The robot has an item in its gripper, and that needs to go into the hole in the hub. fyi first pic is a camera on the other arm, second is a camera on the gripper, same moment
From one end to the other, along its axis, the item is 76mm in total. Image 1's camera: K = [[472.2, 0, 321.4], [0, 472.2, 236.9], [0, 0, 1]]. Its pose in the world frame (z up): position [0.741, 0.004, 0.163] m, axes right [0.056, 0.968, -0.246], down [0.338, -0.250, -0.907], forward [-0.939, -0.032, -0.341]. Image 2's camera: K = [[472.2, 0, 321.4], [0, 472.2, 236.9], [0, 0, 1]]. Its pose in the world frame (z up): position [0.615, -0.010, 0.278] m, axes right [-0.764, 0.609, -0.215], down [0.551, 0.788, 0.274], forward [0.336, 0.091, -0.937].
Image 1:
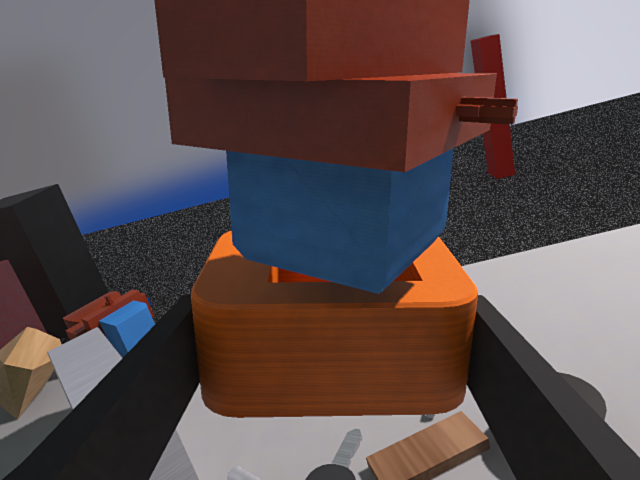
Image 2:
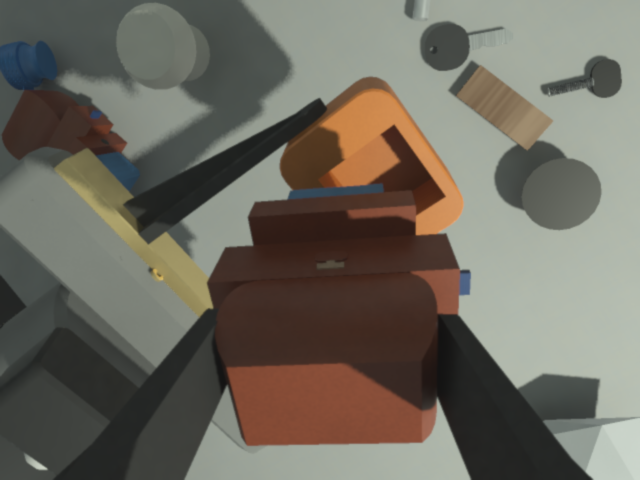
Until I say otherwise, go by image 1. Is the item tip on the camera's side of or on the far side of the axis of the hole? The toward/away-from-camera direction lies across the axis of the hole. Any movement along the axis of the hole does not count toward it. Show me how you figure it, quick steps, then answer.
Image 1: tip at (344, 250), hole at (340, 252)
Image 2: tip at (340, 224), hole at (382, 188)
Let g be the gap along the axis, d the offset away from image 1's camera, and s the offset to the right in image 1
s ≈ 0.8 mm
In image 1 it looks 0.5 mm out along the axis: 0.93 g + 0.37 d = 0.5
In image 2 it looks -15.2 mm across the axis (right is positive): 0.92 d + 0.39 s = -15.2
Solving: g = 7.2 mm, d = -16.9 mm
=> Camera's side
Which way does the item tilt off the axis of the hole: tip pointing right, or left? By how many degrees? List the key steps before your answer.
Tip at (344, 250)
30 mm back along its center line: (348, 78)
If it were straight, that would be at (347, 78)
The difference has a component of 0.6 px right
At about 6.15 px/mm, that's 0.6 / 6.15 = 0.1 mm
Its back end leans asin(0.1 / 30) = 0° that way
=> 0°
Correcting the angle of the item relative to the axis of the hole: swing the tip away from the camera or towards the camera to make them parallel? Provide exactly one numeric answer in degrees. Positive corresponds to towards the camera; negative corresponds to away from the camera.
1
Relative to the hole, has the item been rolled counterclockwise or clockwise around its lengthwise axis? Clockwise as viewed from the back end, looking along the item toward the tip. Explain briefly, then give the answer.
Across its tip, its midline runs from (287, 237) to (410, 264)
Matched to the hole, that would run from (275, 250) to (413, 249)
So it's rolled about 32° clockwise
=> Clockwise
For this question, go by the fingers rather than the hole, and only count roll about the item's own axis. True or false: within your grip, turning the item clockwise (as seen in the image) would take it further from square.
False
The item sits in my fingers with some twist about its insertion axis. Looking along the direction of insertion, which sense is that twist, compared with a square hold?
Counterclockwise
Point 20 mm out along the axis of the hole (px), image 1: (341, 163)
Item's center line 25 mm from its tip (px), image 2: (337, 263)
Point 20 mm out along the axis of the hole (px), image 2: (385, 213)
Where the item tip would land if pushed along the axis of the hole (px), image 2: (340, 215)
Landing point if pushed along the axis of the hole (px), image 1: (343, 285)
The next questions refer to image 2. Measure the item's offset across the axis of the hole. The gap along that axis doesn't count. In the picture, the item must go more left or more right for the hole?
More right
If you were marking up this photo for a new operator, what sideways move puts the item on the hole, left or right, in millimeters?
Right, 14.2 mm
